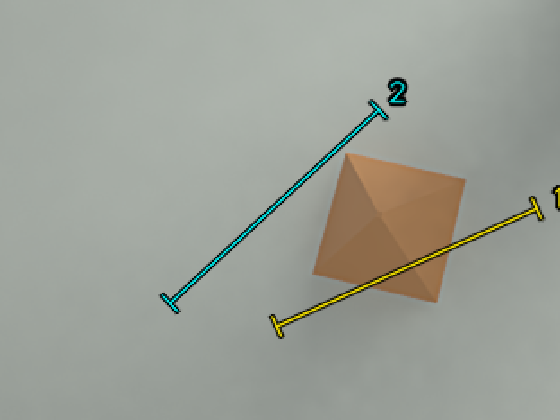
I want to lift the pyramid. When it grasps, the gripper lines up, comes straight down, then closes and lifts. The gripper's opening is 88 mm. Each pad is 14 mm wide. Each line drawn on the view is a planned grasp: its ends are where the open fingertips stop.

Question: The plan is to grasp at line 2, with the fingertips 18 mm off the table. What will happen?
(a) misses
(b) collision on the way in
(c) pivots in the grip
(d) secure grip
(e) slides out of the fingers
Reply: a
